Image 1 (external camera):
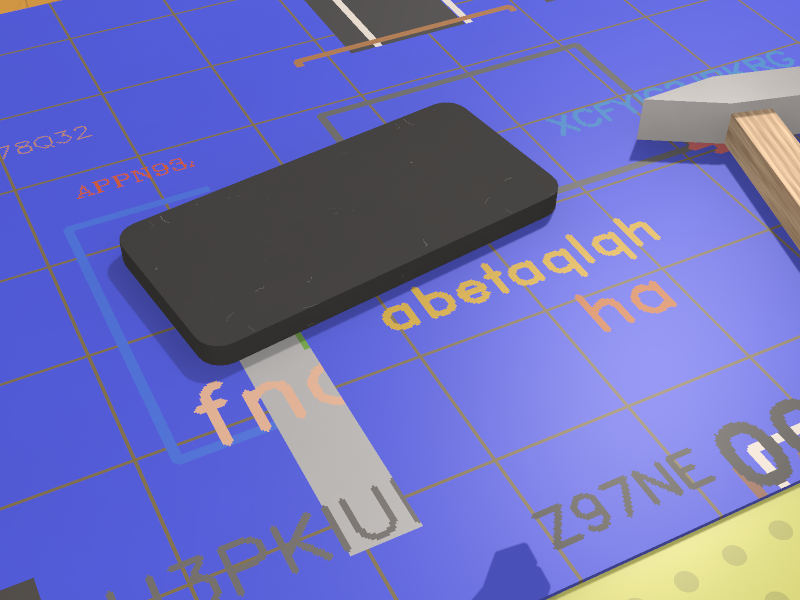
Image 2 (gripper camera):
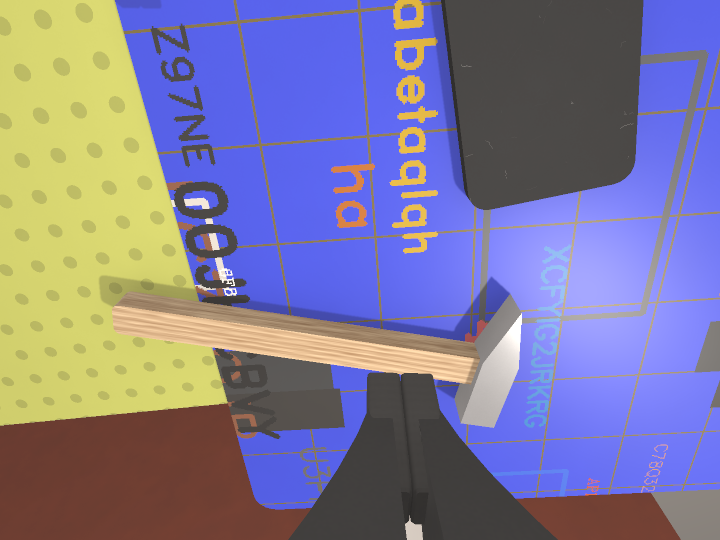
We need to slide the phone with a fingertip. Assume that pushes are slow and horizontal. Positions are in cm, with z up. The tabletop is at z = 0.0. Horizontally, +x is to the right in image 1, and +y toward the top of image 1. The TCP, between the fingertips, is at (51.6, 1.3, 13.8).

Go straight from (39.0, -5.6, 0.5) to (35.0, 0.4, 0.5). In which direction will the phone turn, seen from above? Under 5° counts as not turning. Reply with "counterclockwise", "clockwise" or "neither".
clockwise
